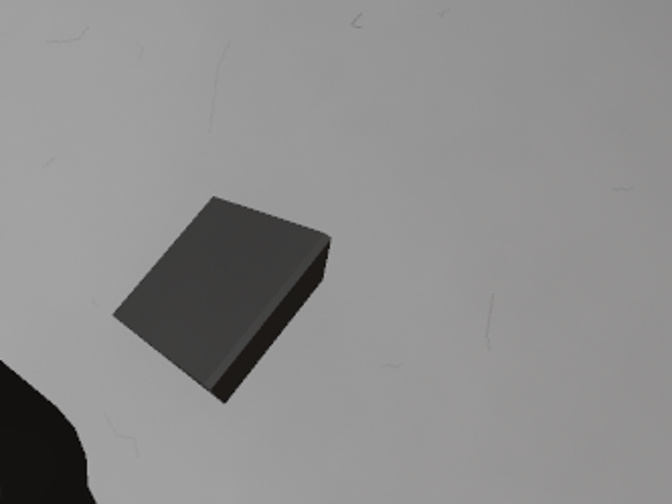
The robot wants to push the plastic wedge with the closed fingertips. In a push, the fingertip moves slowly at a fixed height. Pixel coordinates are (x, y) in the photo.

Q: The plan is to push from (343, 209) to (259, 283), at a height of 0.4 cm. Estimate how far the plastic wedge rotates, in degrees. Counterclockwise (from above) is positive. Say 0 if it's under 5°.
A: 0
